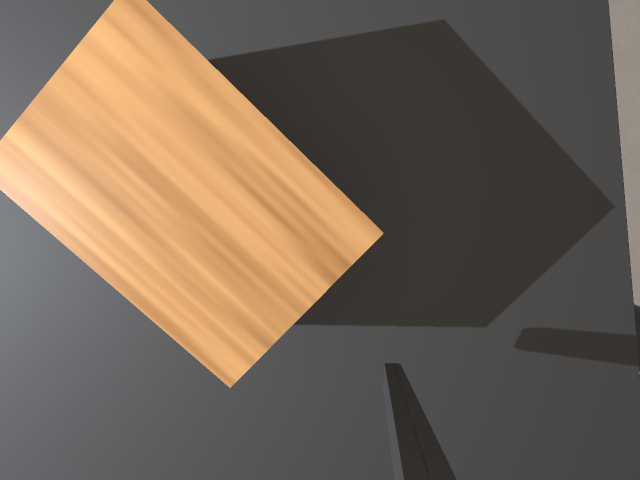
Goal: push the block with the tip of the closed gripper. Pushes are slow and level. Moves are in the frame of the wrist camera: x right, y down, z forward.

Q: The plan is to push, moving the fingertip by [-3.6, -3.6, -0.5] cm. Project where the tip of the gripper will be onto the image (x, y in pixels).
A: [278, 265]

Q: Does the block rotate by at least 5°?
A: No
